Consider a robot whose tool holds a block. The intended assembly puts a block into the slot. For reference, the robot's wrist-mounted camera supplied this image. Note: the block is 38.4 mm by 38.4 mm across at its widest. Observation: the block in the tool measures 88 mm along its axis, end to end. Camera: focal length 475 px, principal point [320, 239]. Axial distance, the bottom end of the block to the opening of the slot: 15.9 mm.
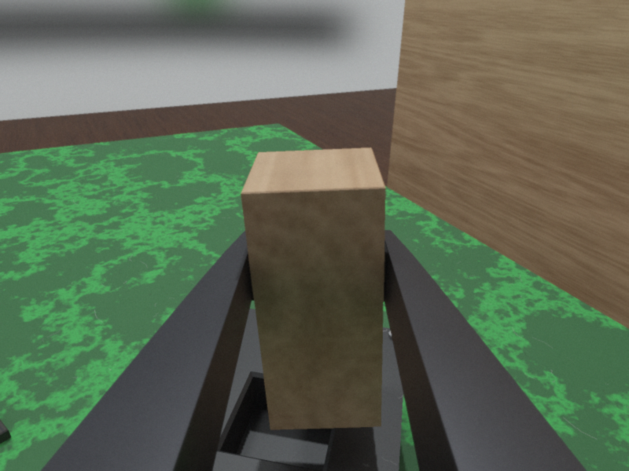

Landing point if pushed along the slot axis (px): [324, 418]

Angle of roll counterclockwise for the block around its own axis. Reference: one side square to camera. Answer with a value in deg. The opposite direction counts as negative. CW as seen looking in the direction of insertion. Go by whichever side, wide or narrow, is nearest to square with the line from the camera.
-2

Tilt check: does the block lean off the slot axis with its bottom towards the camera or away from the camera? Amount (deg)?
Towards, 2°
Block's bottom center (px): [325, 388]

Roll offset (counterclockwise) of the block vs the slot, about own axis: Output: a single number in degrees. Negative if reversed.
11

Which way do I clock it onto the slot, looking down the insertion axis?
Clockwise
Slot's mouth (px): [284, 416]
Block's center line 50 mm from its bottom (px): [319, 276]

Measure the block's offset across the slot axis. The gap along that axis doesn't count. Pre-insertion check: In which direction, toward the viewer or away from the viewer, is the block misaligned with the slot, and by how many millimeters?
Toward the viewer, 0.9 mm

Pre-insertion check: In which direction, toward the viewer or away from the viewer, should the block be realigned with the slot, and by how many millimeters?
Away from the viewer, 0.9 mm

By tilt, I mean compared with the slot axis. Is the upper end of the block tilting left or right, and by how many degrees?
Left, 4 degrees

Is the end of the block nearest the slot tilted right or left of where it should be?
right
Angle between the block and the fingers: 89°
